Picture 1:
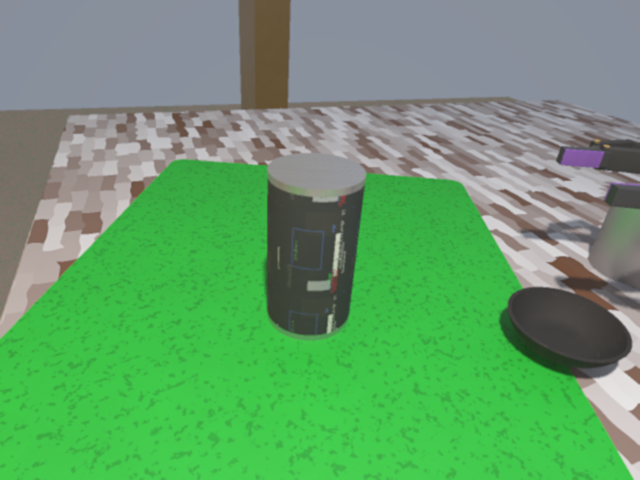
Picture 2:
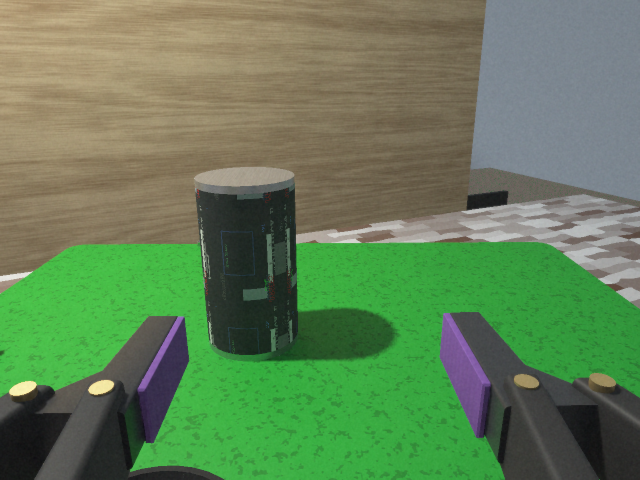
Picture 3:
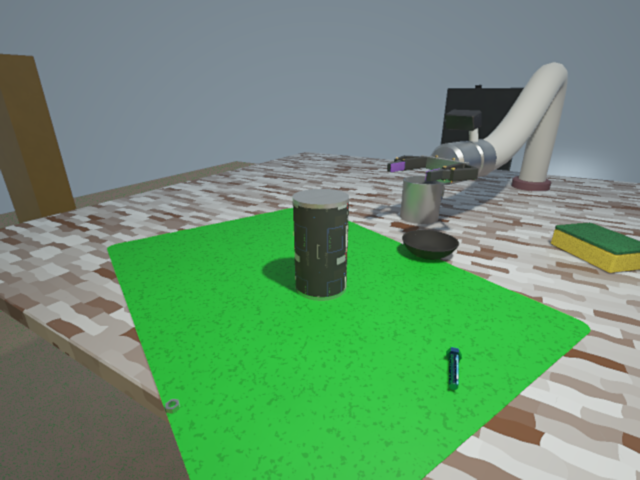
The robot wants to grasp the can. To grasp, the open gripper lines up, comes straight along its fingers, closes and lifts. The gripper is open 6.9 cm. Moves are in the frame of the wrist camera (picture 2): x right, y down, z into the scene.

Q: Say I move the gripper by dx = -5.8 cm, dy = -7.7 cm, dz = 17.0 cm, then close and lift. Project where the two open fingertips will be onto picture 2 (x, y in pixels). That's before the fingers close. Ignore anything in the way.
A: [169, 159] and [280, 158]

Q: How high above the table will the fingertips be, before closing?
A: 13.6 cm

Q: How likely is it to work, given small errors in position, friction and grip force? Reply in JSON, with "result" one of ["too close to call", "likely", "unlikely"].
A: {"result": "unlikely"}
